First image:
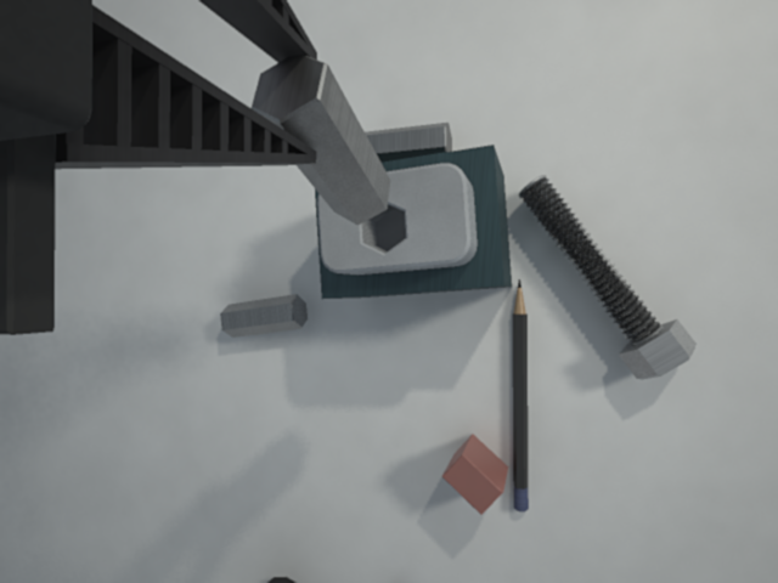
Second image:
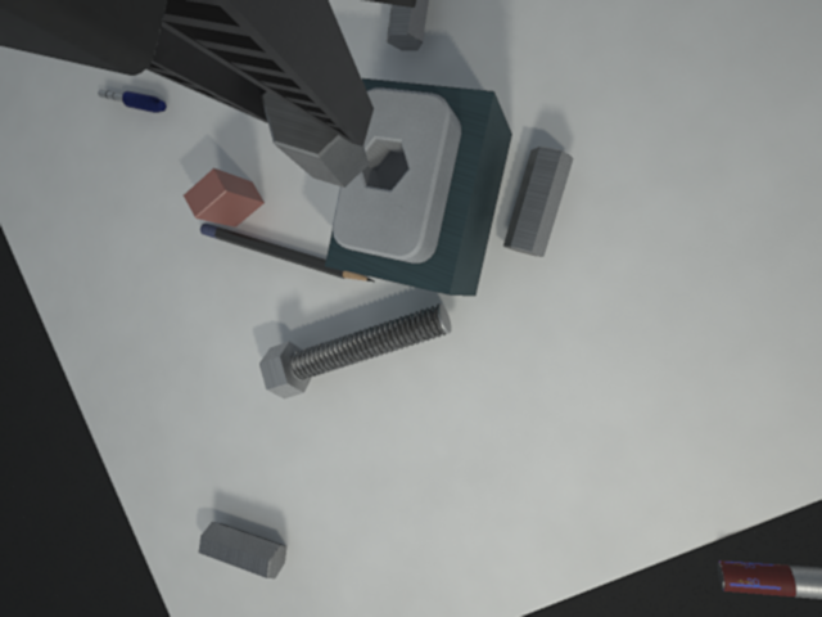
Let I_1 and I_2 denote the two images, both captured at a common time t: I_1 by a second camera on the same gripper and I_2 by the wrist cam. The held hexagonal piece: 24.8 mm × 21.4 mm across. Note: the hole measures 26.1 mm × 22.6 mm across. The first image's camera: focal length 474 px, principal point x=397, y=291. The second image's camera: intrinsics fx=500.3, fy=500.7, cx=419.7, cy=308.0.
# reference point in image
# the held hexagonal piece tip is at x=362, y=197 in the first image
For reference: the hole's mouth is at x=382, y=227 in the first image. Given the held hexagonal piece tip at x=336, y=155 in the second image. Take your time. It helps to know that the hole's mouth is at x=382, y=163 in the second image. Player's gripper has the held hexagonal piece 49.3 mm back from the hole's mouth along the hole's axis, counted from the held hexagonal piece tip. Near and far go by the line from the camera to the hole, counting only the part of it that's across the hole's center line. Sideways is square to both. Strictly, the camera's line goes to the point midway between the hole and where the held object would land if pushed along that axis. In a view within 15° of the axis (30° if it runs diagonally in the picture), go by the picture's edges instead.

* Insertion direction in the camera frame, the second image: [0.31, -0.01, 0.95]
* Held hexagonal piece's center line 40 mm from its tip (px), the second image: x=318, y=127
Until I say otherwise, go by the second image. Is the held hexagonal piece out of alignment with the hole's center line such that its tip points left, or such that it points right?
Left
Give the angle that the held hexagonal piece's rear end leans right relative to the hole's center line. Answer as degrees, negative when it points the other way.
+20
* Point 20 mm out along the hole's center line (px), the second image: x=365, y=151
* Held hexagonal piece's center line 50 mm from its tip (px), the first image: x=301, y=106
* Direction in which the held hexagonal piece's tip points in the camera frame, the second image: [-0.03, -0.10, 0.99]
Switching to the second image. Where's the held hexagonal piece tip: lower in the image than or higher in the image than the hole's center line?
Lower
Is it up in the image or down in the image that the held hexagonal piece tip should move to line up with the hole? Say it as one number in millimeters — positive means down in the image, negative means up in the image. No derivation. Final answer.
-9.8
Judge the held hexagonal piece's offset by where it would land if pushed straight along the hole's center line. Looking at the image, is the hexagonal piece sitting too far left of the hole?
No
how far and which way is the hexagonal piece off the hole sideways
1.7 mm right
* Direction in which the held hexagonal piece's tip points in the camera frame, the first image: [0.29, 0.35, 0.89]
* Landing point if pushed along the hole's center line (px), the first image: x=400, y=217
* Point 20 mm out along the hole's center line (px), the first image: x=368, y=221
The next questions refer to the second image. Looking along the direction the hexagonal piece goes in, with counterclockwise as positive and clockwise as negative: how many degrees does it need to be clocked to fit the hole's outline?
5°
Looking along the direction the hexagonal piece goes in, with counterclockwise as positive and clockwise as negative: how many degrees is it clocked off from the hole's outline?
-5°
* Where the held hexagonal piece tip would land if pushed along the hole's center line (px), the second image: x=386, y=184
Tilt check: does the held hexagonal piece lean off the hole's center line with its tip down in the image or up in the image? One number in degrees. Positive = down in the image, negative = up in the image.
-5
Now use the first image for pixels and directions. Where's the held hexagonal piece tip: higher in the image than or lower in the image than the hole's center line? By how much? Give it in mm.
Higher, 7.9 mm
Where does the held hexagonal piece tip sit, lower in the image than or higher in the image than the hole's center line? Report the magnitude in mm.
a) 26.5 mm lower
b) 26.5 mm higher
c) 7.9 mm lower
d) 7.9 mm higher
d
